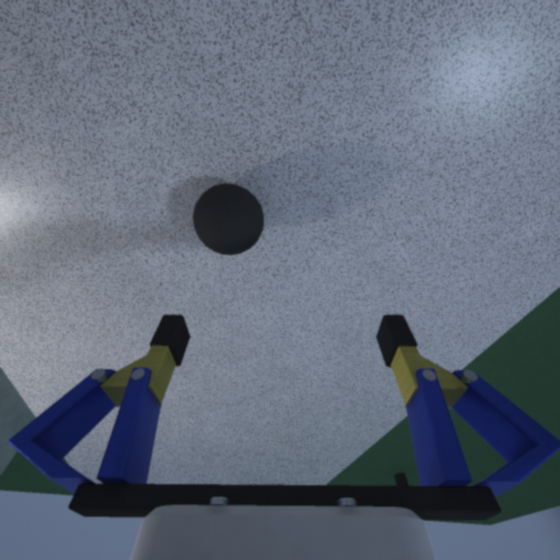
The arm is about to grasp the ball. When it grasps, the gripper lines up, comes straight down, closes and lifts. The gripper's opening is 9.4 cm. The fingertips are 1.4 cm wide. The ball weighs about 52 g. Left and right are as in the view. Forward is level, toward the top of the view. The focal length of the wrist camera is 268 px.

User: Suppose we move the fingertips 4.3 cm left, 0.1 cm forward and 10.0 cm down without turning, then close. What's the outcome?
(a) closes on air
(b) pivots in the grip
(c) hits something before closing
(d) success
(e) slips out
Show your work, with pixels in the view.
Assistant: Open fingertips: (168, 227) and (288, 227)
Their height above the table: 3.3 cm
Way in: clear.
The fingers overlap it by 2.2 cm from their tips.
Width at the pads: 5.2 cm
Once gripped, the pads press on it about 10° from head-on.
Weight: about 52 g
Center of mass: (229, 220), 0.3 cm horizontally from the middle of where it's gripped
The pads can hold that.
Answer: d
